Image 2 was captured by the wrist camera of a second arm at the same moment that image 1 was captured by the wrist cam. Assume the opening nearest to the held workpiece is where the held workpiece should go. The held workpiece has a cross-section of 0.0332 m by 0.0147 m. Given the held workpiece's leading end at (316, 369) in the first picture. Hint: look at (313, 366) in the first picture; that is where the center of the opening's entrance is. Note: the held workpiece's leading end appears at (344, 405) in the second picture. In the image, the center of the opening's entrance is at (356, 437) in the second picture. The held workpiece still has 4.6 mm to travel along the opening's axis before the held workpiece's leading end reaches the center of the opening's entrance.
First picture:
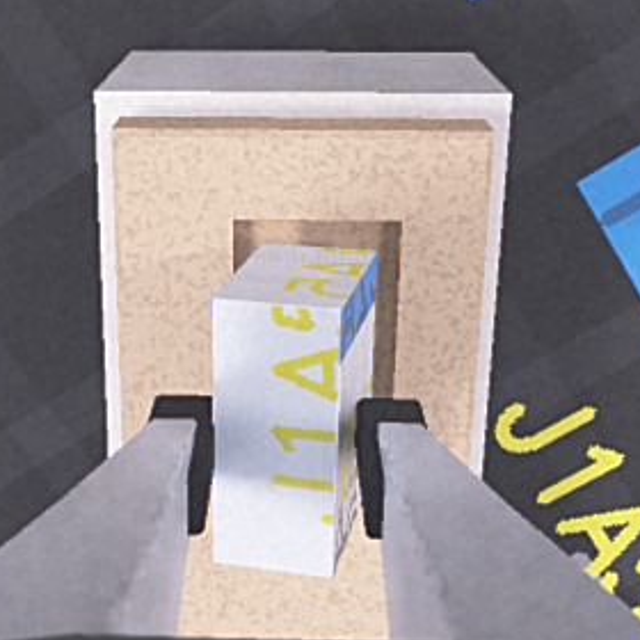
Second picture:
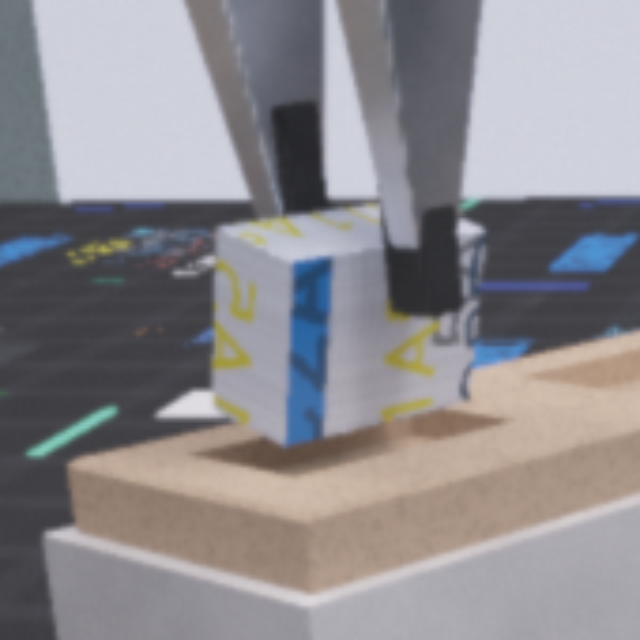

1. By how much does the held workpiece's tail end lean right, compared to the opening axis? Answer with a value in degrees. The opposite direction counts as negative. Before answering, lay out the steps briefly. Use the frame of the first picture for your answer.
Leading end at (316, 369)
20 mm back along its center line: (282, 428)
If it were straight, that would be at (319, 431)
The difference has a component of 36.6 px left
At about 8.57 px/mm, that's 36.6 / 8.57 = 4.3 mm
Its tail end leans asin(4.3 / 20) = 12° that way, so its leading end points right
Answer: -12

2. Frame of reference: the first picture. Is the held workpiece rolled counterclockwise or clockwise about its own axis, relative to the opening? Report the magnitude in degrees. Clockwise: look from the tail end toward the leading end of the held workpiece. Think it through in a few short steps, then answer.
Across its leading end, its midline runs from (262, 364) to (372, 375)
Matched to the opening, that would run from (262, 364) to (372, 375)
So it's rolled about 0°
Answer: 0°

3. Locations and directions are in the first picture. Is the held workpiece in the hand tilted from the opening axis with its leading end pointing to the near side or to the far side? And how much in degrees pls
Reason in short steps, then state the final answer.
Leading end at (316, 369)
20 mm back along its center line: (282, 428)
If it were straight, that would be at (319, 431)
The difference has a component of 2.5 px to the near side
At about 7.85 px/mm, that's 2.5 / 7.85 = 0.3 mm
Its tail end leans asin(0.3 / 20) = 1° that way, so its leading end points to the far side
Answer: Far side, 1°

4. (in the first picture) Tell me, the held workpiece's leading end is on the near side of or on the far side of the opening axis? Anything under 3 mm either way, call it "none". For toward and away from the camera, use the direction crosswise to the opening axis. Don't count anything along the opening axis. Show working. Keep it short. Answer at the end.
The first picture: leading end at (316, 369), opening at (313, 366)
The second picture: leading end at (344, 405), opening at (356, 437)
Let g be the gap along the axis, d the offset away from the first picture's camera, and s the offset to the right in the first picture
s ≈ 0.4 mm
In the first picture it looks 0.4 mm out along the axis: 0.35 g + 0.94 d = 0.4
In the second picture it looks 4.3 mm out along the axis: 0.98 g + 0.15 d + 0.15 s = 4.3
Solving: g = 4.5 mm, d = -1.3 mm
Answer: none
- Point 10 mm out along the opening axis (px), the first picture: (314, 394)
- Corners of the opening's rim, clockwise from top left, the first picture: (232, 219), (402, 221), (388, 502), (232, 499)
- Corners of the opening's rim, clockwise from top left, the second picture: (187, 454), (410, 402), (515, 420), (293, 477)
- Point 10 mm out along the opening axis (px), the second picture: (349, 363)
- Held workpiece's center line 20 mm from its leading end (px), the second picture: (353, 260)
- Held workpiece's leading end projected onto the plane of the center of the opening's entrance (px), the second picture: (347, 438)
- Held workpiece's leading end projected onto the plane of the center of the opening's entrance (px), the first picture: (316, 357)

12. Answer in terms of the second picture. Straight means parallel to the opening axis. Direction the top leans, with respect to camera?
Toward the camera.

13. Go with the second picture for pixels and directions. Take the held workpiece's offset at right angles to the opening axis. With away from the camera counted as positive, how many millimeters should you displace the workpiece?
0.6 mm

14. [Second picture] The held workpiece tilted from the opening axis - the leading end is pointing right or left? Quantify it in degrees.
Left, 8°

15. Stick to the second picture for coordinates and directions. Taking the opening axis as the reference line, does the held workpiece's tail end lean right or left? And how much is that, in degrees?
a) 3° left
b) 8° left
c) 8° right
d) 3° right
c
